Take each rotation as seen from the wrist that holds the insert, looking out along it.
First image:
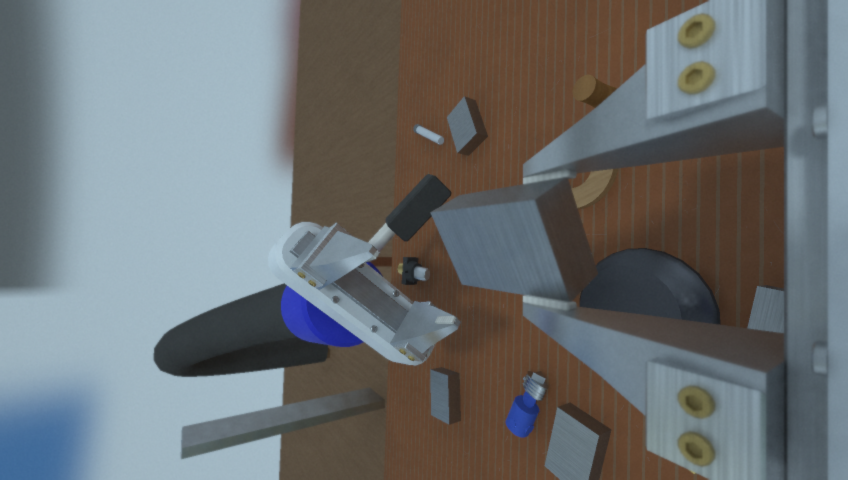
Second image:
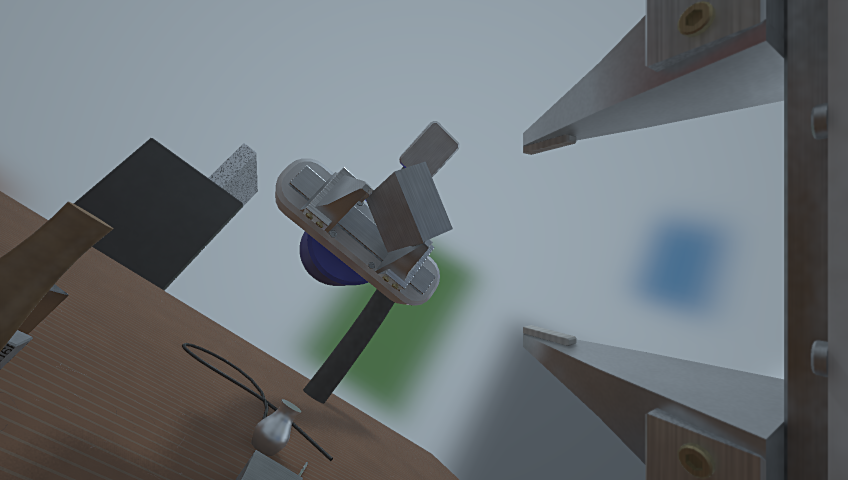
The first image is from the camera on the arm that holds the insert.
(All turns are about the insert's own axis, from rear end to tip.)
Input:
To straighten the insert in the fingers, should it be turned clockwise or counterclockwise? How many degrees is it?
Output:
28 degrees clockwise
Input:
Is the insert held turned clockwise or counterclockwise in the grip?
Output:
Counterclockwise
